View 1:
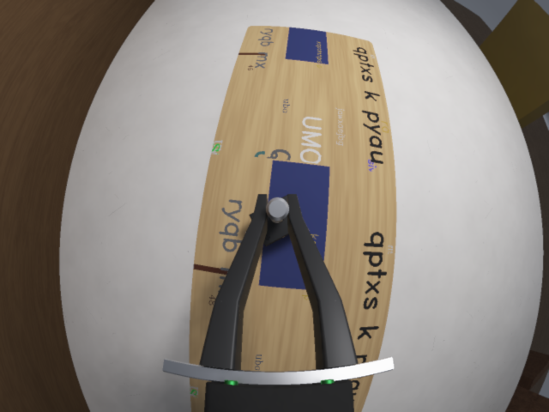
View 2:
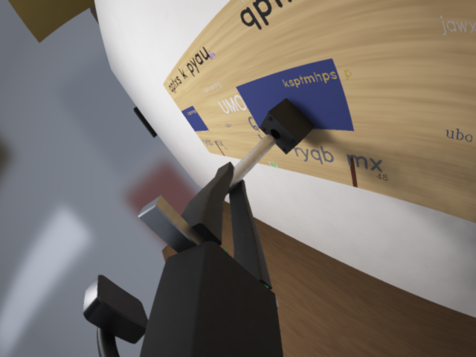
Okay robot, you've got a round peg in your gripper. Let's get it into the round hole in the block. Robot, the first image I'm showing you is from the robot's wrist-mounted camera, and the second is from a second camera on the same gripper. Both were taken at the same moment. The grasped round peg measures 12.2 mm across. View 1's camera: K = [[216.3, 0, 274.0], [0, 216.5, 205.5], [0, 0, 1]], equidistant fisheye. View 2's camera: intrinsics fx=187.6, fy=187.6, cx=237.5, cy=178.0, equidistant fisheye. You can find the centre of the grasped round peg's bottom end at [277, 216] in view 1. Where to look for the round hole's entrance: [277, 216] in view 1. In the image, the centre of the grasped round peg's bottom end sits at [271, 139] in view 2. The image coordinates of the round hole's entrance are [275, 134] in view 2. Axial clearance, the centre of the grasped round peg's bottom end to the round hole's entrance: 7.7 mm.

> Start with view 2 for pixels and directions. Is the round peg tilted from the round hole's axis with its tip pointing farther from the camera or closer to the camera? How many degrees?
Farther, 4°
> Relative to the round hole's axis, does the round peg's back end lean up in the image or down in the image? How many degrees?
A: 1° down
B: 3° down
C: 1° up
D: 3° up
B
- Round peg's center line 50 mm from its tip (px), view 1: [277, 212]
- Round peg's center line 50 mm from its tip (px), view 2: [237, 173]
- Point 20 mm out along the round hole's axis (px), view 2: [262, 146]
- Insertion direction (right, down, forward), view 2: [0.70, -0.66, 0.29]
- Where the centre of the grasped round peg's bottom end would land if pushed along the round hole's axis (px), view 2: [276, 134]
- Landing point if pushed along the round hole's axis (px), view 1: [277, 217]
